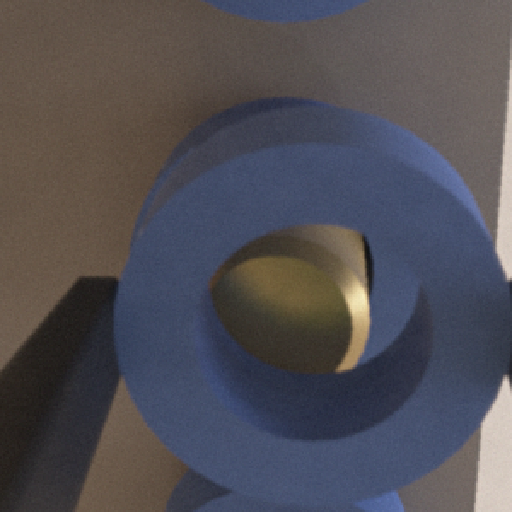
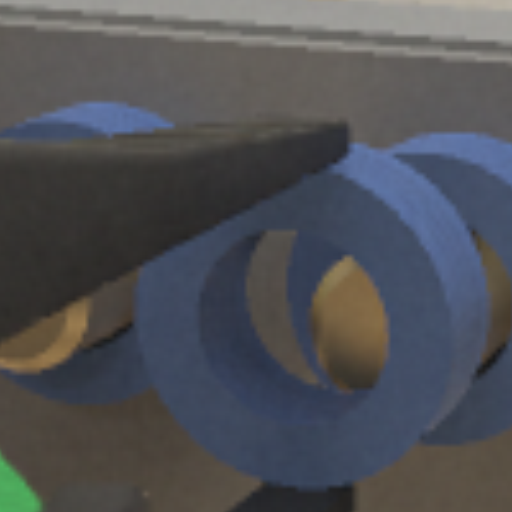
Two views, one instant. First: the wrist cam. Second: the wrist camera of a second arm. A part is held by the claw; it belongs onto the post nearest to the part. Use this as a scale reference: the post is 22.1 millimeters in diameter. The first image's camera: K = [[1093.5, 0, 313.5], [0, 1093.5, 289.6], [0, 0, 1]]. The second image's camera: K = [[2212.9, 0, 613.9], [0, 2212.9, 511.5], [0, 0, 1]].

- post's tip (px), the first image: (276, 328)
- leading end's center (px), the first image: (314, 279)
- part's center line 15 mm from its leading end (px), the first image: (314, 334)
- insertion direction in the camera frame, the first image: [0.01, -0.38, 0.93]
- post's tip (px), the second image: (384, 335)
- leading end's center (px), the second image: (336, 298)
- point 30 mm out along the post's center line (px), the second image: (298, 401)
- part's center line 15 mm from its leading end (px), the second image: (294, 327)
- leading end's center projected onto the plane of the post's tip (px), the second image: (337, 297)
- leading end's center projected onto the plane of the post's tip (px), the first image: (314, 278)
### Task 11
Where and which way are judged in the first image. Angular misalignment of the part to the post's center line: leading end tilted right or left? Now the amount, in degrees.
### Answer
left, 1°
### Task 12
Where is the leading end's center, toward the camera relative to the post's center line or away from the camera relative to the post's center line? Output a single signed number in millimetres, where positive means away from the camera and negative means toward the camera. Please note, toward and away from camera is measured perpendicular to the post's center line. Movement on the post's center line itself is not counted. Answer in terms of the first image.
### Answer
-6.7
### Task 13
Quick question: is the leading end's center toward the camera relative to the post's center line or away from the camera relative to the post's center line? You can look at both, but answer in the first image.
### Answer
toward
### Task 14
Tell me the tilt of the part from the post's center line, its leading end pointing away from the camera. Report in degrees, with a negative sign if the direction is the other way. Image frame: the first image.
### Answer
-1
